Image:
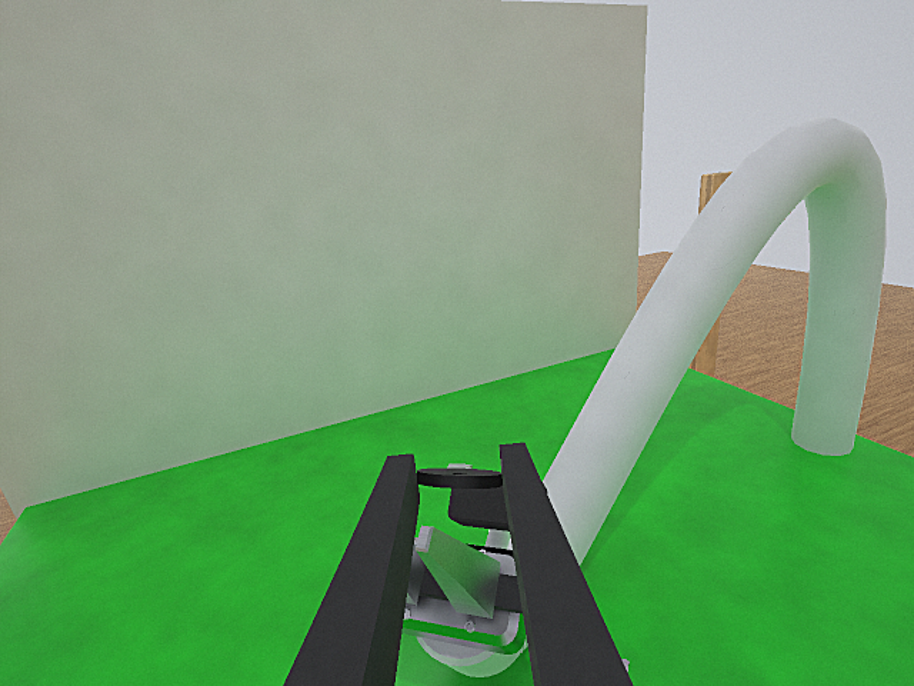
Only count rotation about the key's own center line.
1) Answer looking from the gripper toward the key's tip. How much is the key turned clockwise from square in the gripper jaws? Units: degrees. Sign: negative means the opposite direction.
8
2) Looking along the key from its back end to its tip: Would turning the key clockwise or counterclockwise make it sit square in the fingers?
counterclockwise
